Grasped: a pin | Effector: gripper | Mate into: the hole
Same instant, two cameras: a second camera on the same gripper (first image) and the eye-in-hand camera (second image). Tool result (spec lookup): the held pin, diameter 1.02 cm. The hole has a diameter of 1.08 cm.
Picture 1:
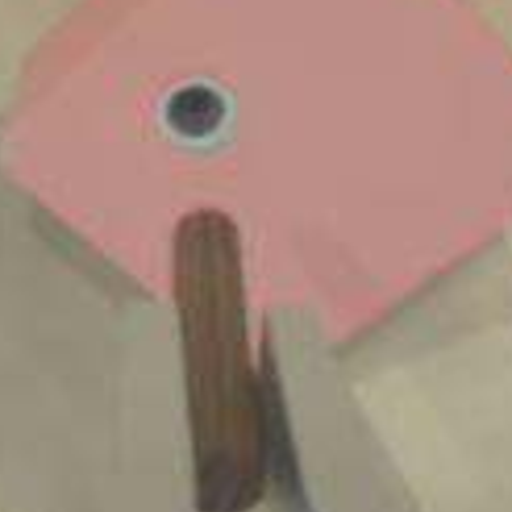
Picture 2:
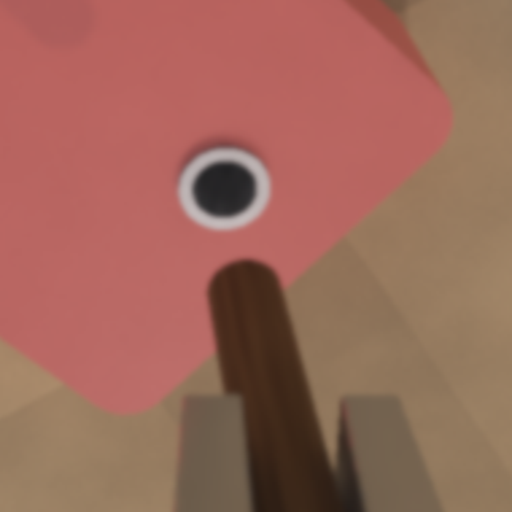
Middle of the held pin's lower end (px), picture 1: [206, 236]
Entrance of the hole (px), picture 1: [195, 111]
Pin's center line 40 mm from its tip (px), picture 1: [216, 423]
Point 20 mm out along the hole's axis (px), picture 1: [201, 166]
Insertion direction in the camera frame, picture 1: [0.02, -0.43, 0.90]
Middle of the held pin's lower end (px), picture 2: [244, 291]
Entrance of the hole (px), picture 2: [224, 189]
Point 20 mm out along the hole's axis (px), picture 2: [234, 253]
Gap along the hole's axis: 35 mm
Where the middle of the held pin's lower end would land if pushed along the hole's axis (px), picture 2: [225, 170]
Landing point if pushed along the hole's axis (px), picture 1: [193, 128]
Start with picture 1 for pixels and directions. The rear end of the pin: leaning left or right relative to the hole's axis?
Left
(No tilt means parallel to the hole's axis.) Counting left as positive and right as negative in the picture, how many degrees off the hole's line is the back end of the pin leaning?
2°
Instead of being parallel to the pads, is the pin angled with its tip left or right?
Right
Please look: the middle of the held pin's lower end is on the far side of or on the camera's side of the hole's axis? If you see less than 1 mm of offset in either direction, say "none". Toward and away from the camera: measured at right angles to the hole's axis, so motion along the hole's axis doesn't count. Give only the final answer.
Far side
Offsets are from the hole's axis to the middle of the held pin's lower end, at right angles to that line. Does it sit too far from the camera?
Yes.
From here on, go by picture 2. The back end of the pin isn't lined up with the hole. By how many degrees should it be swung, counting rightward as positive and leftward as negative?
-2°
